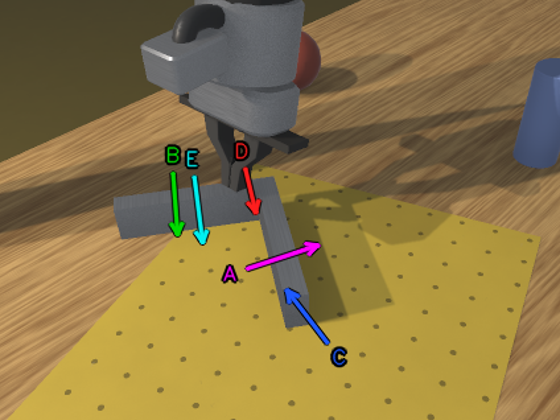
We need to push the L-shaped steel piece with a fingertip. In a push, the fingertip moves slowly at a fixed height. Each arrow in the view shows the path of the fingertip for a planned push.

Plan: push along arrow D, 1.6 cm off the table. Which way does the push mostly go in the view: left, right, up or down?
down

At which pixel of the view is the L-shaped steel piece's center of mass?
(235, 228)

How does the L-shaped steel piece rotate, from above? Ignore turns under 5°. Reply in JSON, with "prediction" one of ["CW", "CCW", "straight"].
{"prediction": "CW"}
